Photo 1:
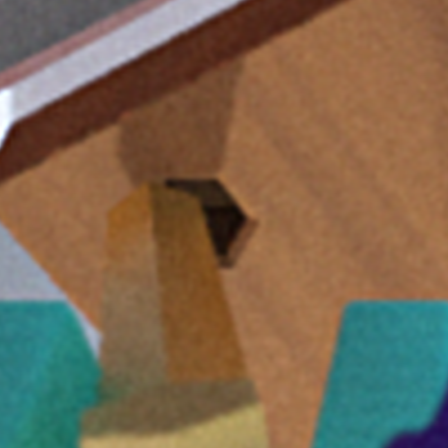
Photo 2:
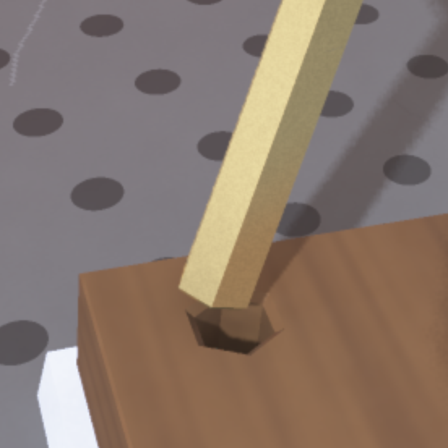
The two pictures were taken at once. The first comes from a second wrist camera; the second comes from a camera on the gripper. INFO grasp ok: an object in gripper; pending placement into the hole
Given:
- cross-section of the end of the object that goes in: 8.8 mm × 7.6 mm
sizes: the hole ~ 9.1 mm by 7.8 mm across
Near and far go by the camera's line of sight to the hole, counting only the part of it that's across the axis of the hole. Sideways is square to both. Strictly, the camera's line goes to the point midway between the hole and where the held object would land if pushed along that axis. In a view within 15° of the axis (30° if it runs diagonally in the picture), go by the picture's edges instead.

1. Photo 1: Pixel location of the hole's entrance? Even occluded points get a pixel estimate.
[195, 222]
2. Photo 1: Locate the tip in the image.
[158, 227]
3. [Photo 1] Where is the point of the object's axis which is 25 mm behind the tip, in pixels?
[164, 282]
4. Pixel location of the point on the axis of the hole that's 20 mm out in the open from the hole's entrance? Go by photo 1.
[166, 341]
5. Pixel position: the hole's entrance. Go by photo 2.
[235, 318]
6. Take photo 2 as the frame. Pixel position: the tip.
[213, 293]
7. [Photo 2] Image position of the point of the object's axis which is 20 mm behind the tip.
[274, 128]
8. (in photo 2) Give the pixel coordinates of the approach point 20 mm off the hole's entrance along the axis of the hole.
[251, 174]
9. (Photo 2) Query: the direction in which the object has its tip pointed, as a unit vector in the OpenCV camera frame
[-0.36, 0.92, 0.18]
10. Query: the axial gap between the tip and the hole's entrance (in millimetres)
2.4
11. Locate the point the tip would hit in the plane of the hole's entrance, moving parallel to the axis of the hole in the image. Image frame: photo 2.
[211, 309]
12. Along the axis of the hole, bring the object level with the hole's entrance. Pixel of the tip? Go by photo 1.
[162, 215]
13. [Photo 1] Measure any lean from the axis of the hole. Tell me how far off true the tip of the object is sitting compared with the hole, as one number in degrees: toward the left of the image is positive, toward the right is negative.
4°
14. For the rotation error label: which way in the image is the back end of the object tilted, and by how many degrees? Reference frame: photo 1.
Right, 4°
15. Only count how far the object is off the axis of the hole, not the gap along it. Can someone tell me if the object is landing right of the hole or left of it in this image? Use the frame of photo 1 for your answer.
It's landing left of it.
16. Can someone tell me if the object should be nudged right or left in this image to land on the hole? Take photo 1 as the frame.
It should be nudged right.
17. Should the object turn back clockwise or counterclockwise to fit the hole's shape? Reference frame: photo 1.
counterclockwise
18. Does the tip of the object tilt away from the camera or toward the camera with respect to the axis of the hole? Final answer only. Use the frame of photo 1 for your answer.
away
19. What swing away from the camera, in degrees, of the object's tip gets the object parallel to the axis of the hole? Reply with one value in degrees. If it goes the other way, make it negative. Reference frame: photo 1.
-21
